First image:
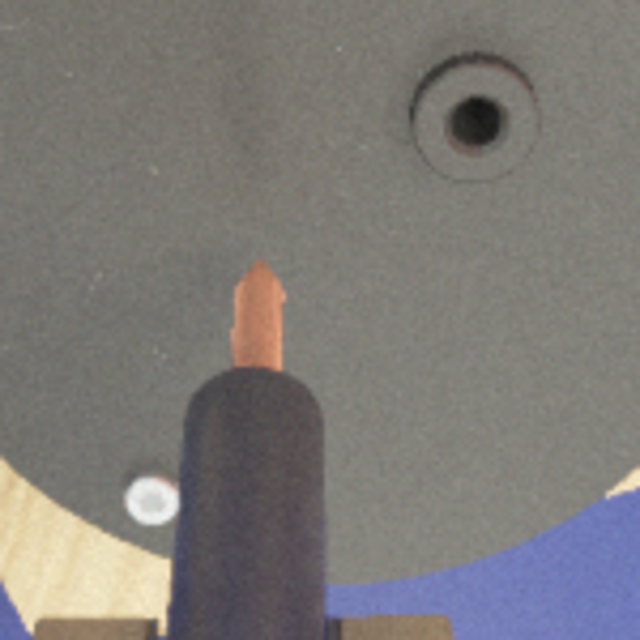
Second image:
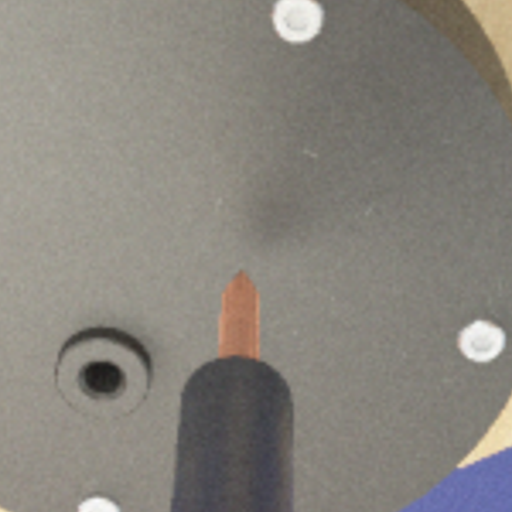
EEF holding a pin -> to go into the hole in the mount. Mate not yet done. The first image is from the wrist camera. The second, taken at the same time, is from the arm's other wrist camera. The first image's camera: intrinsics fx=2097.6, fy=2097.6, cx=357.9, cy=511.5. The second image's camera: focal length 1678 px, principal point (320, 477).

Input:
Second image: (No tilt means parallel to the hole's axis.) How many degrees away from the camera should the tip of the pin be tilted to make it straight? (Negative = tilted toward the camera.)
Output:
-2°

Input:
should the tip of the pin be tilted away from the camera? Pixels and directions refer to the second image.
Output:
no

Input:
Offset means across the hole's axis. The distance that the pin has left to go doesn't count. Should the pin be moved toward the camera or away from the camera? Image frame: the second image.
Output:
away from the camera

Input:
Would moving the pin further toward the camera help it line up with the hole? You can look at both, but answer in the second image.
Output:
No

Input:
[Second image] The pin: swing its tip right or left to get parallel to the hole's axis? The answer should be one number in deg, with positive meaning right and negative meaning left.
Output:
1

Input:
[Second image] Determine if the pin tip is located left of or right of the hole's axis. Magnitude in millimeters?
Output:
Right, 16.8 mm

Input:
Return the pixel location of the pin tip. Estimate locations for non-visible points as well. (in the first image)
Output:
(260, 261)

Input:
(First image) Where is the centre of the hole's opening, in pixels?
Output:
(477, 125)

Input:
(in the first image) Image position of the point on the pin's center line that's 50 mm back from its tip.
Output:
(250, 520)

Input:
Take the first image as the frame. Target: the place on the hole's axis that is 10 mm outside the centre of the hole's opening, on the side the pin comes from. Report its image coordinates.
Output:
(486, 163)

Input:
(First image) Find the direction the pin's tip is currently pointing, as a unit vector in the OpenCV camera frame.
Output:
[-0.02, -0.56, 0.83]

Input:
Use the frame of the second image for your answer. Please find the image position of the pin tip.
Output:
(241, 272)

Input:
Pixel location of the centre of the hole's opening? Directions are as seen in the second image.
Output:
(102, 380)

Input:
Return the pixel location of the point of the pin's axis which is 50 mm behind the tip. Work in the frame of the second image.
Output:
(233, 479)

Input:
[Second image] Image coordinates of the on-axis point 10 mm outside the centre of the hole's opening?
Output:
(94, 419)

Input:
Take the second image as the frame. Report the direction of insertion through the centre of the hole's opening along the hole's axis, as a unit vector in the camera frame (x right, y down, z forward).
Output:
[0.01, -0.59, 0.81]

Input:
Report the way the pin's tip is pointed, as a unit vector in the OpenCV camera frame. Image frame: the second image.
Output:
[-0.02, -0.56, 0.83]

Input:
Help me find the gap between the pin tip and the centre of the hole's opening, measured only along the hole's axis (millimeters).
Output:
1.4 mm

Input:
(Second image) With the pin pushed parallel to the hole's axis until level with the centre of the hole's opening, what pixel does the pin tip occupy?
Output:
(242, 267)

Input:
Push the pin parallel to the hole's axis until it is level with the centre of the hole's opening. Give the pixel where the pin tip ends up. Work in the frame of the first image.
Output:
(260, 255)

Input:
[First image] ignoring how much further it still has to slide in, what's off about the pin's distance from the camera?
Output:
it's too far
